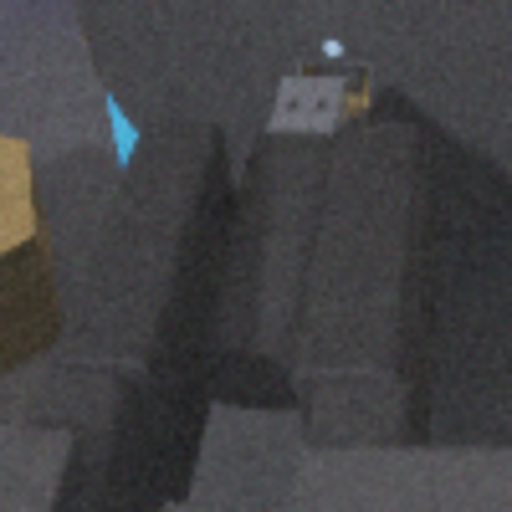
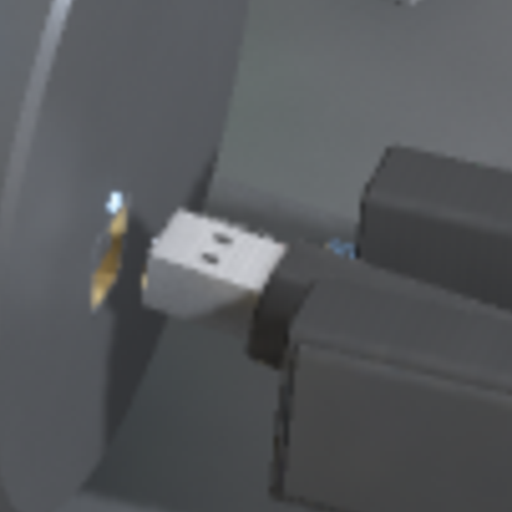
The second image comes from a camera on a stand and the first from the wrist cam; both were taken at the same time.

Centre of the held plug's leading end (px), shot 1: [317, 97]
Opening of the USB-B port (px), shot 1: [336, 89]
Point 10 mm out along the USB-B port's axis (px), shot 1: [327, 134]
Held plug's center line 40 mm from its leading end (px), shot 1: [263, 335]
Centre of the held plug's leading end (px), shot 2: [156, 259]
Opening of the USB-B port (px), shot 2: [107, 258]
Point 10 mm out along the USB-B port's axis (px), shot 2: [204, 282]
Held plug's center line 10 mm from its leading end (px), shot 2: [251, 292]
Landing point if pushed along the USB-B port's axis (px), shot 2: [104, 246]
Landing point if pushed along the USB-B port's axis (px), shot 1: [322, 74]
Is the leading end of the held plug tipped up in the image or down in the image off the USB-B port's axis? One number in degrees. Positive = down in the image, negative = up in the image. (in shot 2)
-5.3
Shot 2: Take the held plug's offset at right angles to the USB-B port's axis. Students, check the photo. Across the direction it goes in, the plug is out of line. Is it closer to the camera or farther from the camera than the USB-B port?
Closer
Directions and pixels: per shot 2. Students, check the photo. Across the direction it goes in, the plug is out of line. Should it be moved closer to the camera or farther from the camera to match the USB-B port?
Farther
